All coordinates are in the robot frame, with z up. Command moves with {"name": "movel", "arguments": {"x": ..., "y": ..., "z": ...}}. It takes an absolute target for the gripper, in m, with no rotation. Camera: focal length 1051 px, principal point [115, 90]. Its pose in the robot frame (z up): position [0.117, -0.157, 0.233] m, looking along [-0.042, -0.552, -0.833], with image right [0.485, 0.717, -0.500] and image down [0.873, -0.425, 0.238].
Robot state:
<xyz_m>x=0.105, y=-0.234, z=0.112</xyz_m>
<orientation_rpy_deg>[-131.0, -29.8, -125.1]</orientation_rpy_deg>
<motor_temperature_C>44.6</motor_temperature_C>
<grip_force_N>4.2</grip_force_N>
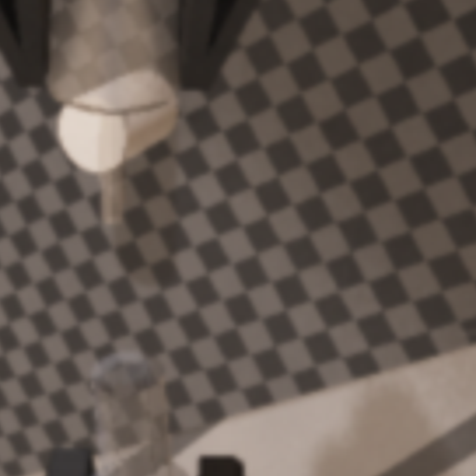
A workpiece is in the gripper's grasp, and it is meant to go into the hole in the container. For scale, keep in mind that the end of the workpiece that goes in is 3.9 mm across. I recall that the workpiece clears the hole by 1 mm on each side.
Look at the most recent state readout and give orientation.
[-131.0, -29.8, -125.1]
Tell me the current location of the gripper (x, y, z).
x=0.105, y=-0.234, z=0.112
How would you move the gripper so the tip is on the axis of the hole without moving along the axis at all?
{"name": "movel", "arguments": {"x": 0.106, "y": -0.233, "z": 0.115}}
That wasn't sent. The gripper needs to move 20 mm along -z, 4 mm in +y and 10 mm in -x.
{"name": "movel", "arguments": {"x": 0.095, "y": -0.230, "z": 0.092}}
